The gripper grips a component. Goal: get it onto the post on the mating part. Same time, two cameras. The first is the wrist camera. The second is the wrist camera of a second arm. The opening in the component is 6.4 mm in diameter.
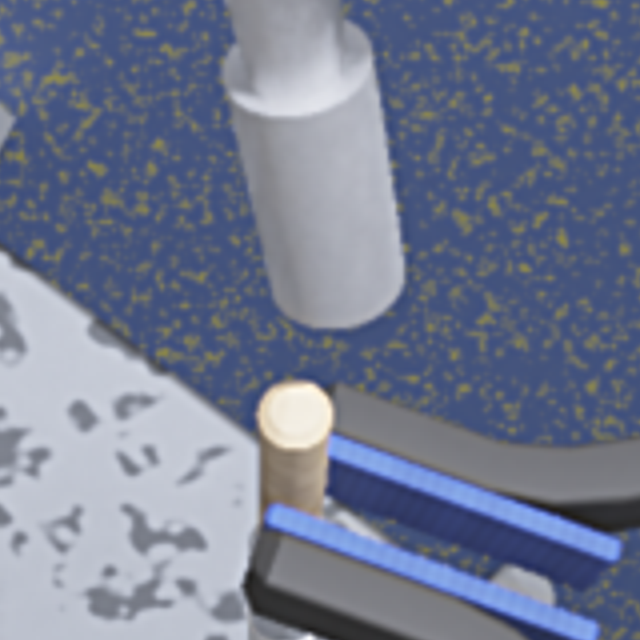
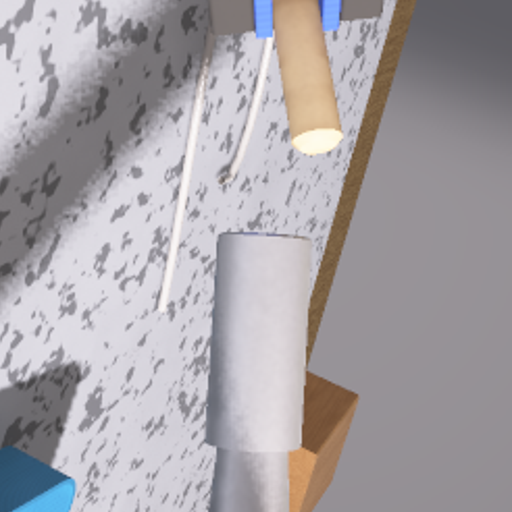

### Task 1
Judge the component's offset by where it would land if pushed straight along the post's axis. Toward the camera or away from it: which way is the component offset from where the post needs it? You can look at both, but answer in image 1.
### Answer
Away
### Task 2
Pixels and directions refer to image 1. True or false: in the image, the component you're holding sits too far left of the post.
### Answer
False
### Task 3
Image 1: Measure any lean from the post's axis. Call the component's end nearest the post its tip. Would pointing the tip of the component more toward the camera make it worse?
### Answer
Yes
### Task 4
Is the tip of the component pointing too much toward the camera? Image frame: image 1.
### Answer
Yes
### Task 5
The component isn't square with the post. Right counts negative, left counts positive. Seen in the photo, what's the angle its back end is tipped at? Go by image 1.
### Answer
10°
